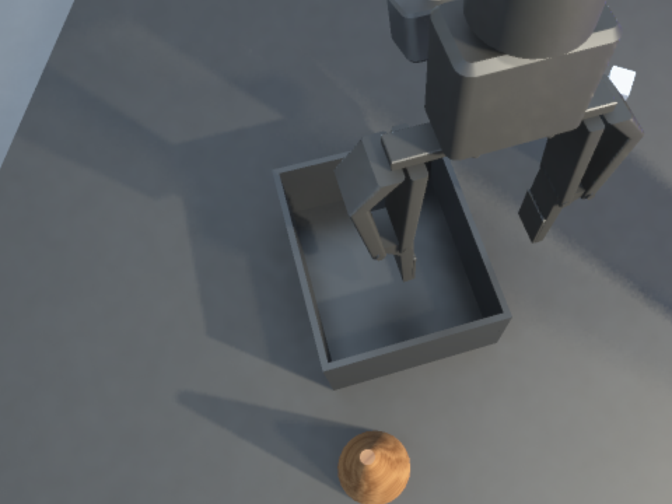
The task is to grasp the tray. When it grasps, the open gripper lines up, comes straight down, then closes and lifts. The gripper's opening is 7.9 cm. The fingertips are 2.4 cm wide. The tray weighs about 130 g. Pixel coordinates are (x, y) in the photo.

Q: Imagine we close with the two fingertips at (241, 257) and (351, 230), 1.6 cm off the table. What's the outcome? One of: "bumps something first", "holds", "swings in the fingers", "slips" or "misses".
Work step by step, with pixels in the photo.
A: Way in: clear.
The fingers overlap it by 3.6 cm from their tips.
Width at the pads: 0.4 cm
Once gripped, the pads press on it head-on.
Weight: about 130 g
Center of mass: (386, 262), 6.6 cm horizontally from the middle of where it's gripped
The pads can hold that.
Answer: holds
